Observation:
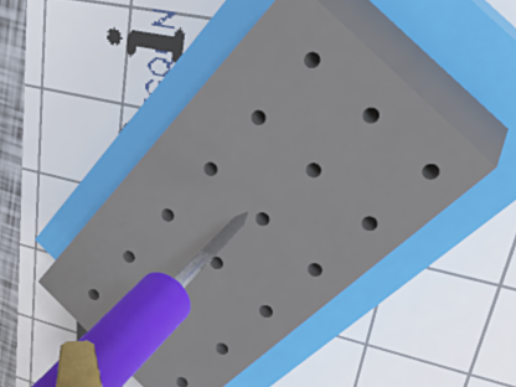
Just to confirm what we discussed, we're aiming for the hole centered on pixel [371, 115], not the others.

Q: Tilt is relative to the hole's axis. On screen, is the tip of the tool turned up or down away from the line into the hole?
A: up
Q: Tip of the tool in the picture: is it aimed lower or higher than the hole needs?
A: higher
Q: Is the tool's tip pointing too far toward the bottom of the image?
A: No
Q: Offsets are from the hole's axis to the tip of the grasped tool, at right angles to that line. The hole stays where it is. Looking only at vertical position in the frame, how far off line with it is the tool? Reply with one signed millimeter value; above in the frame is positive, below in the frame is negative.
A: -20 mm
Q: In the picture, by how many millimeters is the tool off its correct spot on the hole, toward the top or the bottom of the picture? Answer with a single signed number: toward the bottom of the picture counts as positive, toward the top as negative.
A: +20 mm
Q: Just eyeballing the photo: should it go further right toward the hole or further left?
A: It should go further right.
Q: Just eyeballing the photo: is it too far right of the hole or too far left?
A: It's too far left.
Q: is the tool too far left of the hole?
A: yes
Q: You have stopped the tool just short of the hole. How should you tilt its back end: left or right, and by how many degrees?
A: Right, 8°
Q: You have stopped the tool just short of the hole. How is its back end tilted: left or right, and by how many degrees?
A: Left, 8°
